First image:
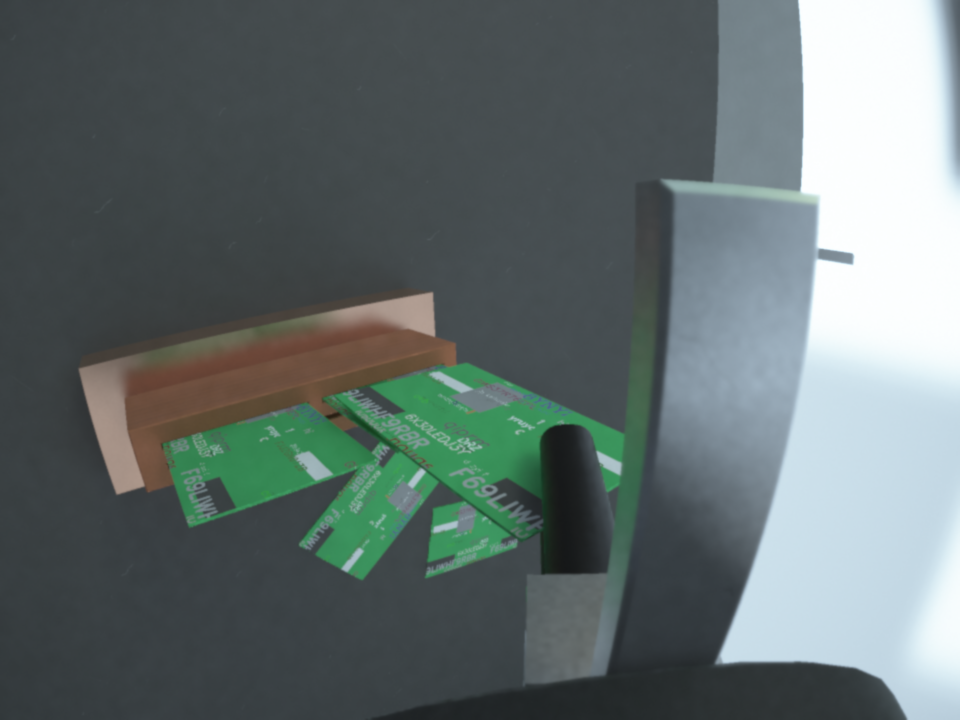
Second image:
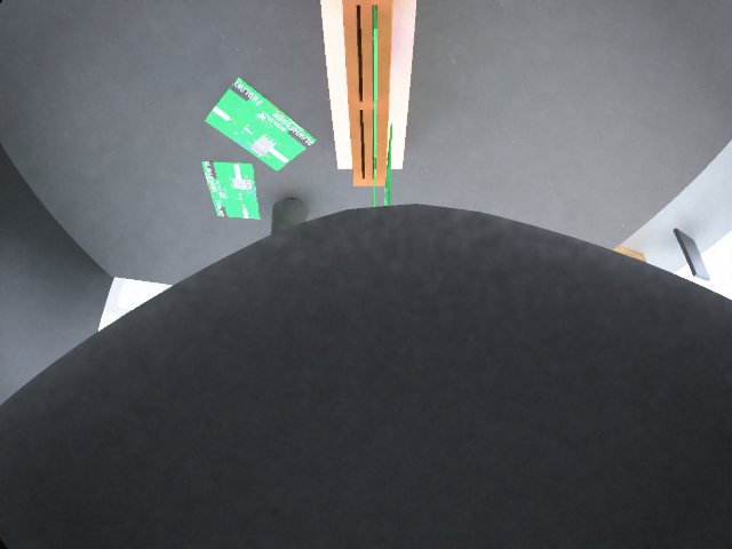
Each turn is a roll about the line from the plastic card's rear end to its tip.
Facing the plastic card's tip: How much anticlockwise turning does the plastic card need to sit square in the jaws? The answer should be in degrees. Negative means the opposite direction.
-2

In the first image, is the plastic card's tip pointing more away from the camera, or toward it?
away

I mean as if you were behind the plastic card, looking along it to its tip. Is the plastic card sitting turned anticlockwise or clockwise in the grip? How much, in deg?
clockwise, 2°

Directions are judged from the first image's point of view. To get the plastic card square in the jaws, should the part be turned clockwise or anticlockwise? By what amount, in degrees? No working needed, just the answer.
anticlockwise, 2°

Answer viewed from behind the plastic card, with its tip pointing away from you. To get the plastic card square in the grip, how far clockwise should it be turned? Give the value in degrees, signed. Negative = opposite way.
-2
